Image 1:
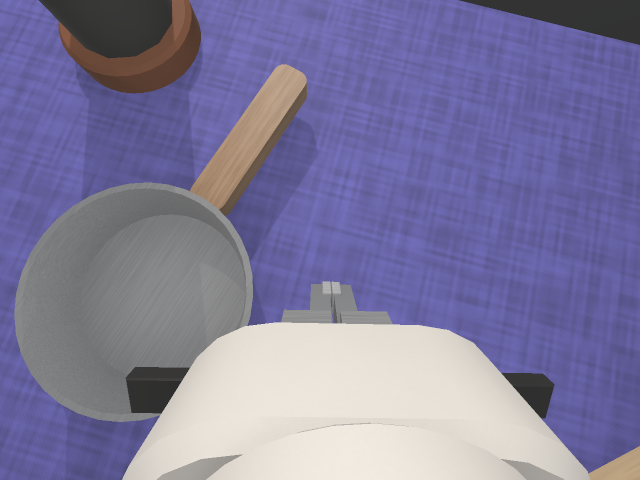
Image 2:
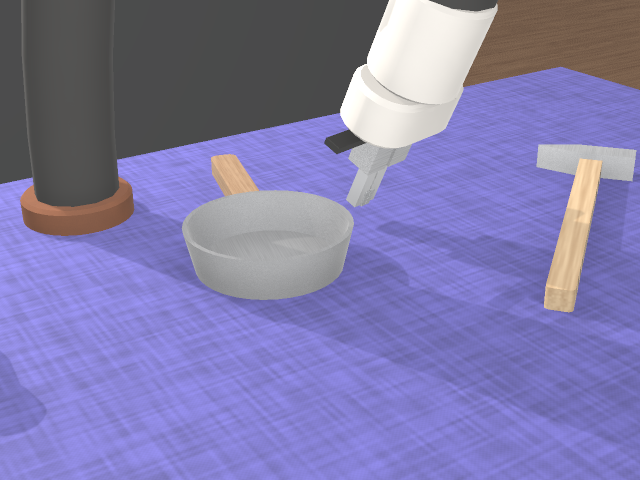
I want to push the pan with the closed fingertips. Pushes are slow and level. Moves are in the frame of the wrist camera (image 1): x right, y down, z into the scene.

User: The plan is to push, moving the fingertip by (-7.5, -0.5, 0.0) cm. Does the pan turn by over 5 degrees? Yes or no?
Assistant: No

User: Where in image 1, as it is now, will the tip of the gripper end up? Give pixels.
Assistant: (202, 283)

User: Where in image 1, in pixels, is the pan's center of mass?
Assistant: (166, 280)
